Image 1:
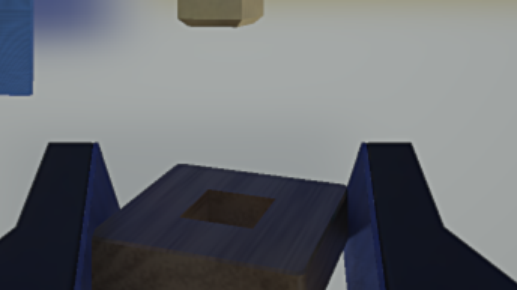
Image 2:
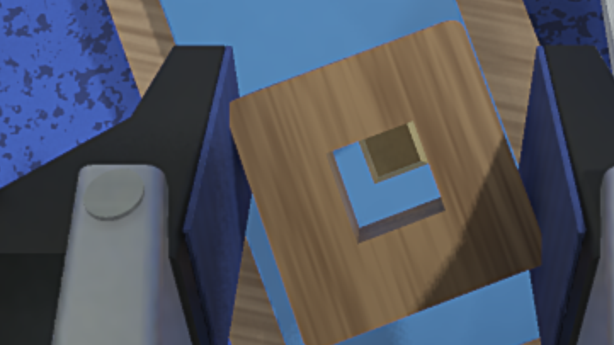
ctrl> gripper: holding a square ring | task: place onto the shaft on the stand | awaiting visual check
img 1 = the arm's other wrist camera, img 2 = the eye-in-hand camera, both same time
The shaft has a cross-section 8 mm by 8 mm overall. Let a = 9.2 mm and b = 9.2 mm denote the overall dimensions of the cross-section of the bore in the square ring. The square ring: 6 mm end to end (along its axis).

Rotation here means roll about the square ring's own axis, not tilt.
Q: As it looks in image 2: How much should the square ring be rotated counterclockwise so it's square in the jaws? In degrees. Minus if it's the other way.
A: -20
